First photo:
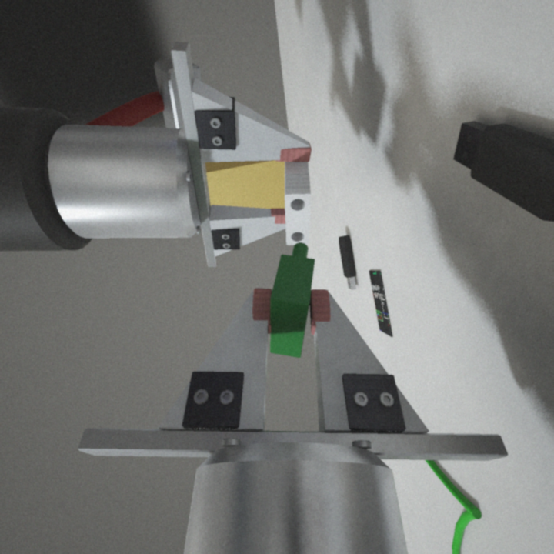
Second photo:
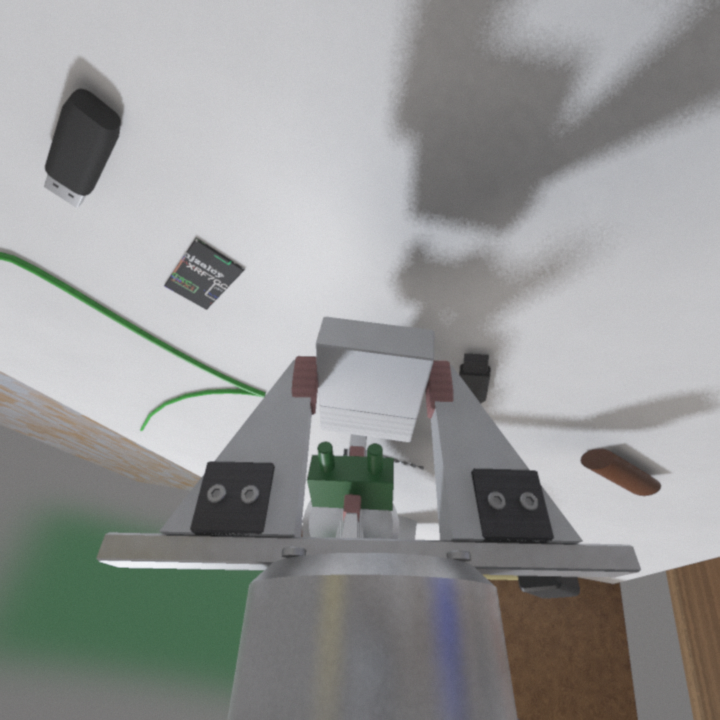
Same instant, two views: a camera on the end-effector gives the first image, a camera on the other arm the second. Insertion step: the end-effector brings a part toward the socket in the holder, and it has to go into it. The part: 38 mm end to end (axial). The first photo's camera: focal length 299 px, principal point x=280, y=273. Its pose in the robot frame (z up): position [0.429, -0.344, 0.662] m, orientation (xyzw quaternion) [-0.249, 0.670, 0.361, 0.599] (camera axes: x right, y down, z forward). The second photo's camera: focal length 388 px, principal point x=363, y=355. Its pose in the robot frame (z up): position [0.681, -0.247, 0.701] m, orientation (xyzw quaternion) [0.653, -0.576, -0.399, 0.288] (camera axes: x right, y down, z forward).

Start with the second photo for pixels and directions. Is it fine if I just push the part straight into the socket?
No. Tilt the part's back end 5° left and 9° away from the camera, pivoting on its leading end. Turn it 3° counterclockwise, as seen from its back end. Shift the part 0.006 m right and 0.001 m towards the camera. Then slide it straight in.
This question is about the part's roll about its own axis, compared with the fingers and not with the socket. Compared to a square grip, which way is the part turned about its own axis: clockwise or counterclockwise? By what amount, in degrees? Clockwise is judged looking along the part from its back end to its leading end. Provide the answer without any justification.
0°
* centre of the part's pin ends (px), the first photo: x=299, y=264
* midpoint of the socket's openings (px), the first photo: x=297, y=221
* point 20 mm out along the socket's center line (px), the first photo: x=298, y=250
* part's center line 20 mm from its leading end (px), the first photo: x=293, y=296
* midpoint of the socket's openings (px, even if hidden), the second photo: x=367, y=421
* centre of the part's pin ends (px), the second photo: x=349, y=447
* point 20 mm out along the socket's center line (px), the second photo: x=364, y=446
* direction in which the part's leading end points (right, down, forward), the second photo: [-0.02, -0.77, -0.63]
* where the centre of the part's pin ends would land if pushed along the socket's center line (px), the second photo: x=351, y=419
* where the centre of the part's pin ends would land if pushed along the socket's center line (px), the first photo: x=298, y=230
